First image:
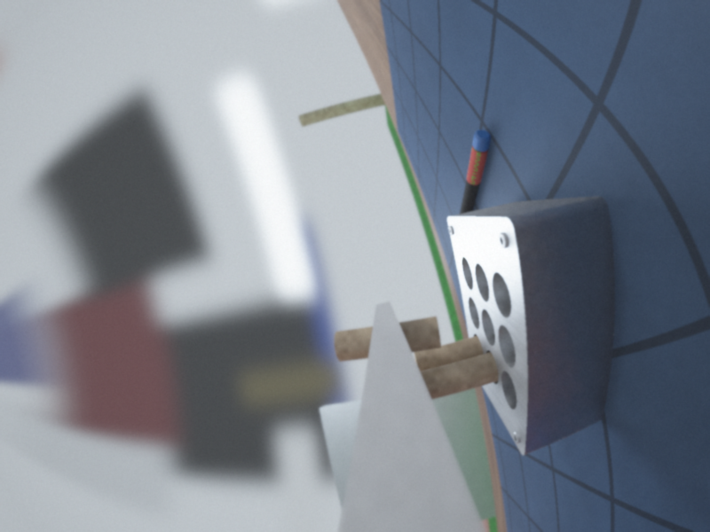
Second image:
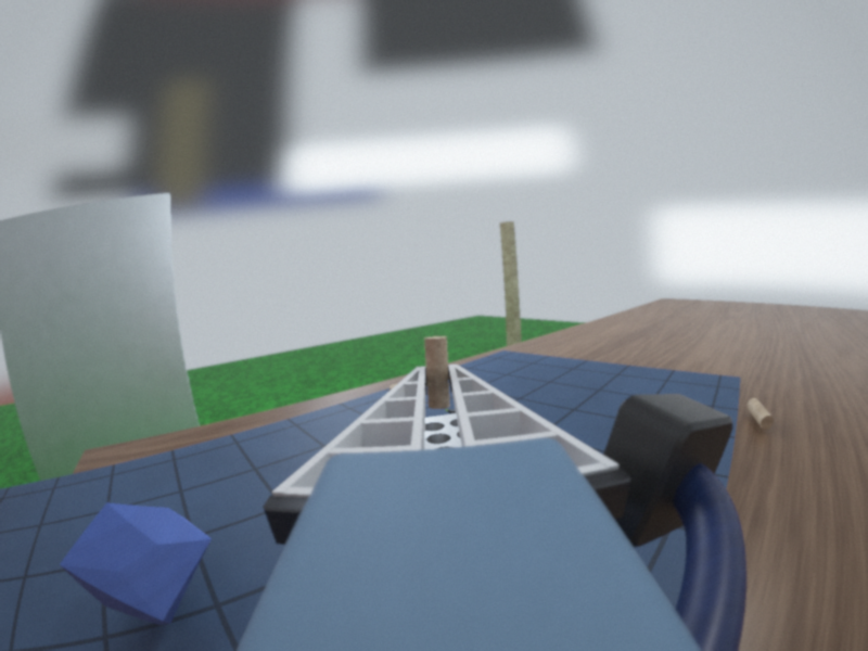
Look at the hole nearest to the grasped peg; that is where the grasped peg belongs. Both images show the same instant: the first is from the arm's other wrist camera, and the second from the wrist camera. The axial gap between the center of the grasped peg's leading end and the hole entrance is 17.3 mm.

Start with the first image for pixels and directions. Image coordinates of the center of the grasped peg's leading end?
(438, 331)
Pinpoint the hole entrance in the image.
(488, 327)
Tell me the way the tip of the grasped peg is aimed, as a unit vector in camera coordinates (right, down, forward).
[0.96, -0.18, -0.19]
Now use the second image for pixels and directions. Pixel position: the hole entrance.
(438, 438)
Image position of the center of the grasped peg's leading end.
(439, 406)
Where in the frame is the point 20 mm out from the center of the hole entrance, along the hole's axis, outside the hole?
(435, 403)
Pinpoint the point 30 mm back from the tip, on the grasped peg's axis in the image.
(436, 349)
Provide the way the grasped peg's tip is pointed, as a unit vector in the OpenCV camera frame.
[0.05, 1.00, 0.04]
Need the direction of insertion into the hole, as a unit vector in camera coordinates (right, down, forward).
[0.08, 0.99, 0.15]
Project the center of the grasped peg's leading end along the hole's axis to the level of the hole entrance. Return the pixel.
(441, 435)
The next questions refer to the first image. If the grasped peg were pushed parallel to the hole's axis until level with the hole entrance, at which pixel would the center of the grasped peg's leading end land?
(484, 319)
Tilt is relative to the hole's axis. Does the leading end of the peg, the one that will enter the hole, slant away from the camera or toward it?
toward
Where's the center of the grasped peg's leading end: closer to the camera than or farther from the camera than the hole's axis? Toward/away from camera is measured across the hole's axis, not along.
farther
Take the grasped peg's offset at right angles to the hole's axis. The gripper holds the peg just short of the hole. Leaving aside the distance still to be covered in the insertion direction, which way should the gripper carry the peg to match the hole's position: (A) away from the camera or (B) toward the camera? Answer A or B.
B
